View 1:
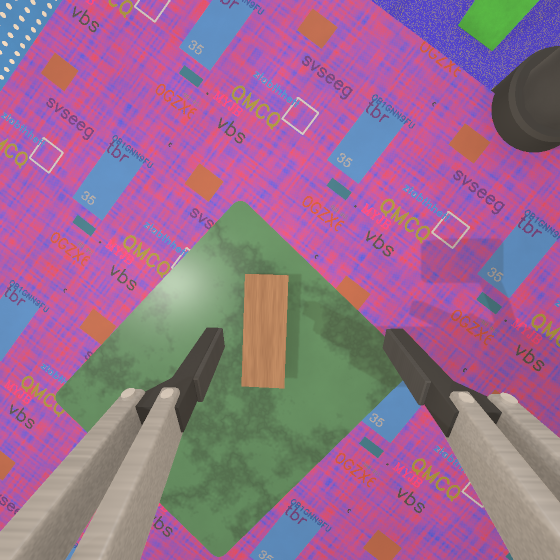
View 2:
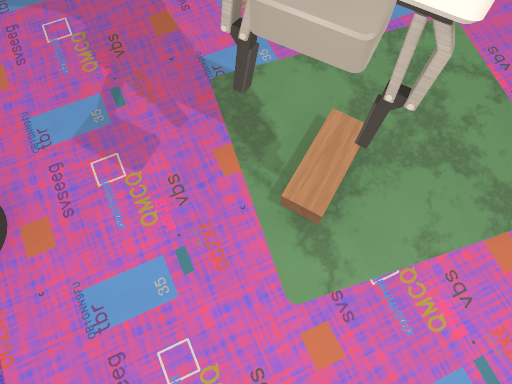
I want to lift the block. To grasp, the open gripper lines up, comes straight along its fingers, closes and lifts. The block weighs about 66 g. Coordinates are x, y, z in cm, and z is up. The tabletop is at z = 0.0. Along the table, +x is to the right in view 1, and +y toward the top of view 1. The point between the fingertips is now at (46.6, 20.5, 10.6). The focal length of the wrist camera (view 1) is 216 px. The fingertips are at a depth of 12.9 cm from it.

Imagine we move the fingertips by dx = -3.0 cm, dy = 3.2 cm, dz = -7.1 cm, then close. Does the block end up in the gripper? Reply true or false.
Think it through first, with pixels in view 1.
Open fingertips: (213, 280) and (316, 280)
Their height above the table: 3.5 cm
Way in: clear.
Between the pads: nothing. They close 1.0 cm short of it.
Answer: false
